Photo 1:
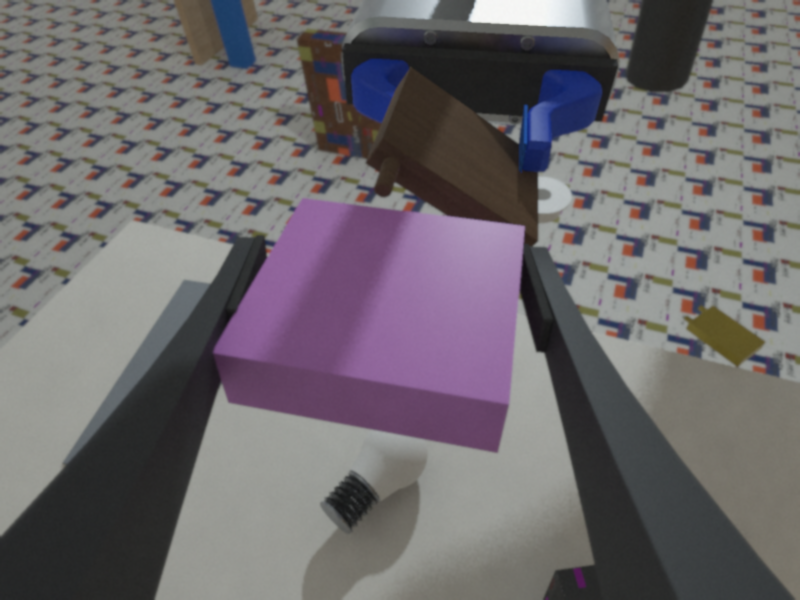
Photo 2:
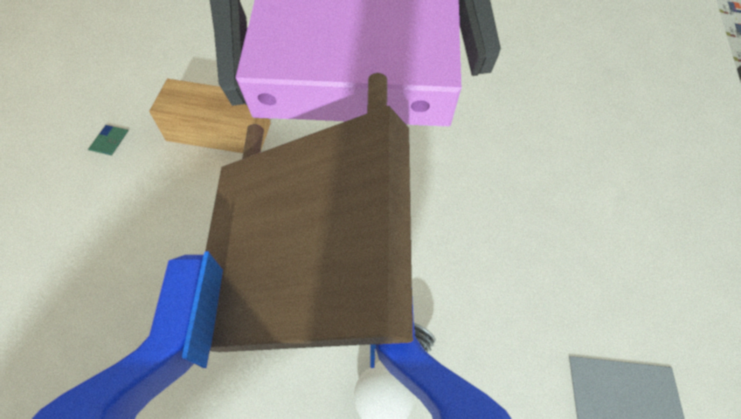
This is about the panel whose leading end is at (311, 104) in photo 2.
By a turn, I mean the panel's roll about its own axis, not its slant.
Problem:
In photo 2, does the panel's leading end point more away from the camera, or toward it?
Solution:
Away
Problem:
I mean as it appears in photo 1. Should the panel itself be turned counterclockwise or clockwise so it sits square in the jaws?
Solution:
Counterclockwise
